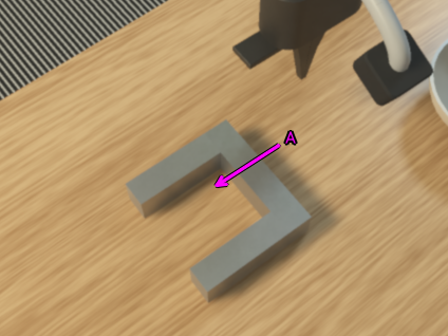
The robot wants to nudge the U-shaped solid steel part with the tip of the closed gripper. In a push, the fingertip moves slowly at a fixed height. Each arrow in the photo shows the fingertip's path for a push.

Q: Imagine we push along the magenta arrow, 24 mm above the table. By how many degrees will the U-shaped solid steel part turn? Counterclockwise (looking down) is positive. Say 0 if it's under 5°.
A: 13
